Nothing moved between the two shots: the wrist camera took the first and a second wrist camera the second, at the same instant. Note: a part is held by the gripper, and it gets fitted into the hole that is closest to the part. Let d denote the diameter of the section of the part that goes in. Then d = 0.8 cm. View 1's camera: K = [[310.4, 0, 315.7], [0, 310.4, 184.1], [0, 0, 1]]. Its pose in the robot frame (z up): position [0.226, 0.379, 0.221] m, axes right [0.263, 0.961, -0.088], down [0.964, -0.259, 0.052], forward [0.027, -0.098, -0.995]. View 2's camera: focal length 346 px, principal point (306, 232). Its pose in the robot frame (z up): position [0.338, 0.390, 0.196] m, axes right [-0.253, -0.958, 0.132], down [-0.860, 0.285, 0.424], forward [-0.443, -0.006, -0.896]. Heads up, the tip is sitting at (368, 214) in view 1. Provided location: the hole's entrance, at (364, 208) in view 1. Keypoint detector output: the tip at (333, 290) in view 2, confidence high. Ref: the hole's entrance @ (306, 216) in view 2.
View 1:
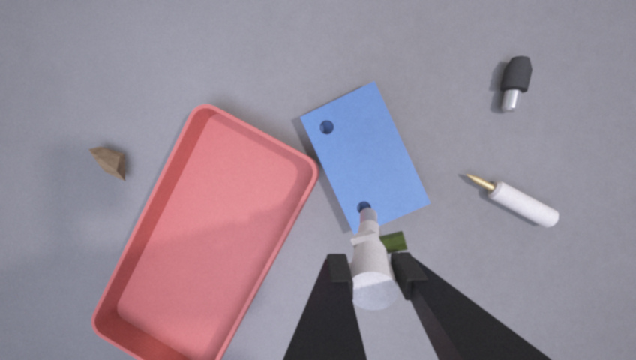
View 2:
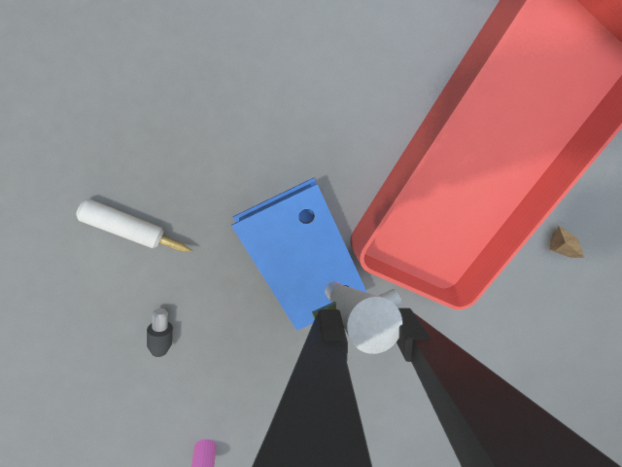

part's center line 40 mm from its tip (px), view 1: (371, 272)
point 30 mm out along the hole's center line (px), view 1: (367, 214)
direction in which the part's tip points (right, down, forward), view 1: [0.12, -0.43, 0.89]
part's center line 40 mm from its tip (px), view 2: (364, 316)
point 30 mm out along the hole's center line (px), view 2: (314, 238)
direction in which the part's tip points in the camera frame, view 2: [-0.17, -0.04, 0.99]
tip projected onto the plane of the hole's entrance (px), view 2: (310, 225)
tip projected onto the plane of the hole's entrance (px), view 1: (360, 199)
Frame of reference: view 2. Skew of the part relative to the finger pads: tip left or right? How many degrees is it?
left, 8°
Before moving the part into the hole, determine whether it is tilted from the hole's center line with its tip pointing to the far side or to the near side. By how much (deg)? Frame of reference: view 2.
far side, 21°
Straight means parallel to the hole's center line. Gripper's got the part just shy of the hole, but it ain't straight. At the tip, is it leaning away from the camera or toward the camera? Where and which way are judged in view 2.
Away
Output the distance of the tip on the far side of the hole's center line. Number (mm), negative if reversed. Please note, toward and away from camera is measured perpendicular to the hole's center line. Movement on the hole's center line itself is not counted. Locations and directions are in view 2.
6.5
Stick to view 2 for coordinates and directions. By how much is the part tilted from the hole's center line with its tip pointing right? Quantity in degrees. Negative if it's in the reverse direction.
-9
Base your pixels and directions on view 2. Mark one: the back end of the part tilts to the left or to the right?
right
